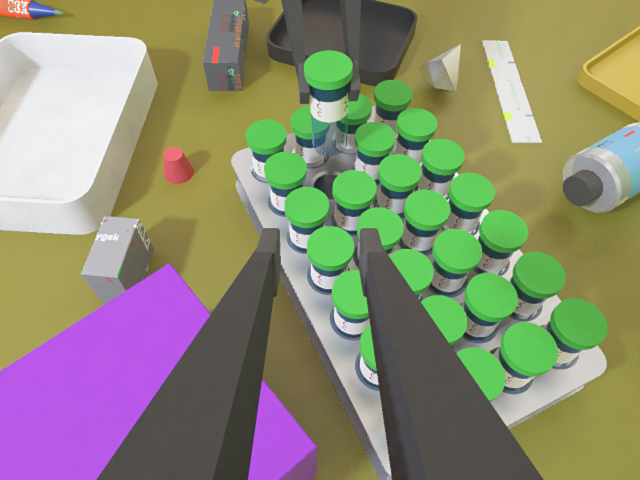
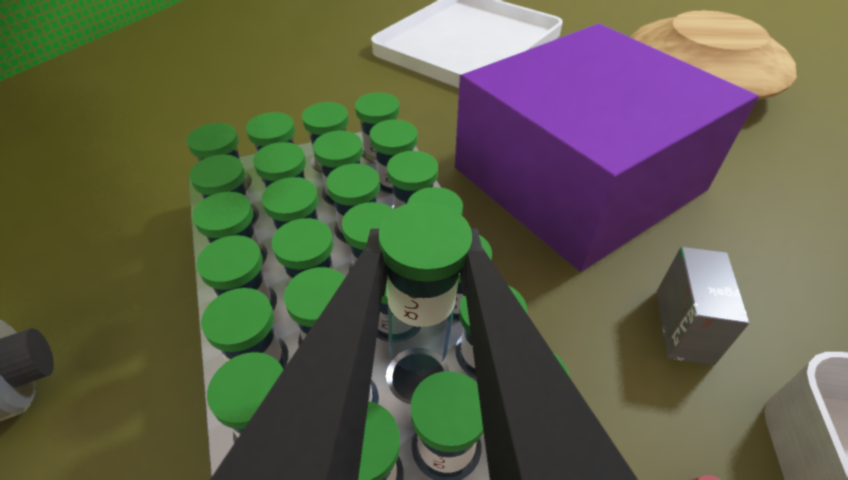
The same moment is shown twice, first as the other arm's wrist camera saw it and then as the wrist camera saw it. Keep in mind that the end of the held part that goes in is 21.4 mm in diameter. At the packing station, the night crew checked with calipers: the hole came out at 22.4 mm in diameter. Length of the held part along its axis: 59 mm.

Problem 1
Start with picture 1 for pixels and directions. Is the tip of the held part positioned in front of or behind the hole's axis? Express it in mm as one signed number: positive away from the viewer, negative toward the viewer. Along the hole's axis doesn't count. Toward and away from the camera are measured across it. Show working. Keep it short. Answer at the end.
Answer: Picture 1: tip at (329, 144), hole at (330, 185)
Picture 2: tip at (418, 346), hole at (418, 375)
Let g be the gap along the axis, d the offset away from picture 1's camera, and s the offset to the right in picture 1
s ≈ -1.1 mm
In picture 1 it looks 25.4 mm out along the axis: 0.64 g + 0.77 d = 25.4
In picture 2 it looks 10.1 mm out along the axis: 0.48 g - 0.87 d + 0.13 s = 10.1
Solving: g = 32.4 mm, d = 6.1 mm
Answer: 6.1
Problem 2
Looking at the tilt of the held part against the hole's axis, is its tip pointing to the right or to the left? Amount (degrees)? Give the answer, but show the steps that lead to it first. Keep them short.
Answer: Tip at (329, 144)
50 mm back along its center line: (328, 79)
If it were straight, that would be at (332, 79)
The difference has a component of 3.9 px to the left
At about 1.85 px/mm, that's 3.9 / 1.85 = 2.1 mm
Its tail end leans asin(2.1 / 50) = 2° that way, so its tip points to the right
Answer: 2 degrees right
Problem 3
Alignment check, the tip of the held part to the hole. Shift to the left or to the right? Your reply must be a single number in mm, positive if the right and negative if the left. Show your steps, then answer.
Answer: Tip at (329, 144), hole at (330, 185)
Gap along the axis ≈ 32.6 mm
Pushed straight in, it lands at (328, 178)
Its miss has a component of 1.6 px to the left
Scale that way ≈ 1.48 px/mm
Offset = 1.6 / 1.48 = 1.1 mm
Answer: 1.1
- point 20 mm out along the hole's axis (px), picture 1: (330, 165)
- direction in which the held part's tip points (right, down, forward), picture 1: [0.03, 0.55, 0.83]
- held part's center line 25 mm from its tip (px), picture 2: (421, 305)
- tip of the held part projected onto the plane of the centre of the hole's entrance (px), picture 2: (419, 389)
